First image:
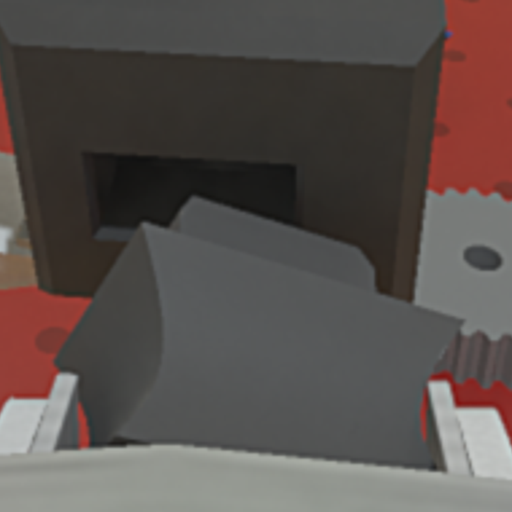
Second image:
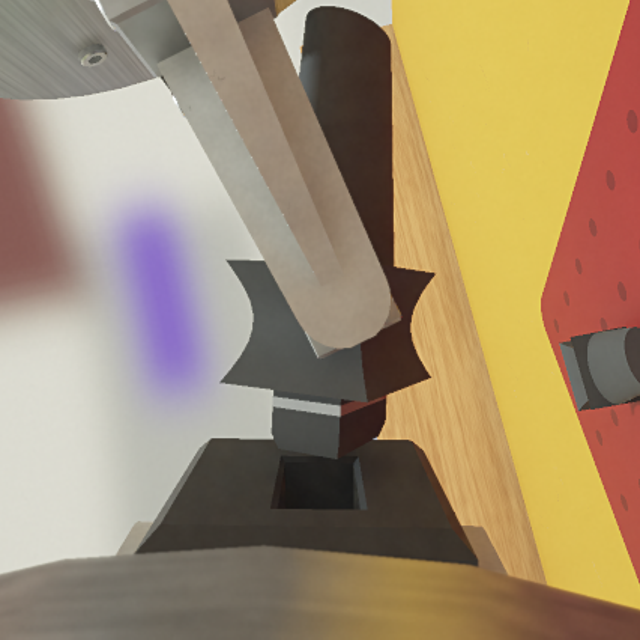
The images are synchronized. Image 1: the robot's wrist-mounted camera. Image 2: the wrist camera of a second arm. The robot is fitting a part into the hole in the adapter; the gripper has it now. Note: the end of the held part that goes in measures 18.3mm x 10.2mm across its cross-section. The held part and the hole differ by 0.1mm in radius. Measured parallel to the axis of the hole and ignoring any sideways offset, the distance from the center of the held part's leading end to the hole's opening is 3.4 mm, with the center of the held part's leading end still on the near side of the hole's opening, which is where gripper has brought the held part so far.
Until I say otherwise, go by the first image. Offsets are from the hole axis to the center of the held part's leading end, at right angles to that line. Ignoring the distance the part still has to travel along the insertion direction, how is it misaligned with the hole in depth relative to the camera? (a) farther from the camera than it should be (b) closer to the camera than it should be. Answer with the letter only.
a
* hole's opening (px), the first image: (194, 203)
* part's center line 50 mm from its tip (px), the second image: (347, 103)
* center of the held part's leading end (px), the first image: (255, 250)
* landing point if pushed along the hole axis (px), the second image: (331, 465)
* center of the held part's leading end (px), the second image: (331, 442)
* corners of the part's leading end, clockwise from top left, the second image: (278, 448), (326, 428), (378, 436), (336, 459)
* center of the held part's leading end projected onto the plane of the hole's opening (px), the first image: (258, 220)
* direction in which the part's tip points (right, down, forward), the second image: [-0.05, 1.00, -0.01]

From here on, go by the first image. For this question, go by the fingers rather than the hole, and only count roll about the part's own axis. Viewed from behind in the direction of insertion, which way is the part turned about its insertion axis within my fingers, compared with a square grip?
Clockwise

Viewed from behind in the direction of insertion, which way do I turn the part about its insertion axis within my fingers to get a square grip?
Anticlockwise

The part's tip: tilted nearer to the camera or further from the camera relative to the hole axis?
nearer
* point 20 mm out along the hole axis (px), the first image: (161, 401)
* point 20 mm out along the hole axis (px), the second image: (319, 335)

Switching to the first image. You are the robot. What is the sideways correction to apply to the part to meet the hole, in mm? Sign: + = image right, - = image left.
-6.1 mm
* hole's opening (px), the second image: (319, 479)
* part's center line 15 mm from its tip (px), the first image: (251, 407)

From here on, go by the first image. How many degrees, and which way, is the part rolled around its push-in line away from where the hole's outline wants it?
25° clockwise.

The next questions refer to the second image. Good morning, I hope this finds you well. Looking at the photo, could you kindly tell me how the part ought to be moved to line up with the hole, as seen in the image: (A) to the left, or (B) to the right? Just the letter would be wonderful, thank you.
A

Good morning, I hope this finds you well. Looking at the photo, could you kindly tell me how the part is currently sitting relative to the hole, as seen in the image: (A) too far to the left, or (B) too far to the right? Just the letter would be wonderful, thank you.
B

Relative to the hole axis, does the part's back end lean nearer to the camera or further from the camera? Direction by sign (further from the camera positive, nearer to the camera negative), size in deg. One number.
3

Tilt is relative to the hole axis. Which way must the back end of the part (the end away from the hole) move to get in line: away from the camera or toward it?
Toward it
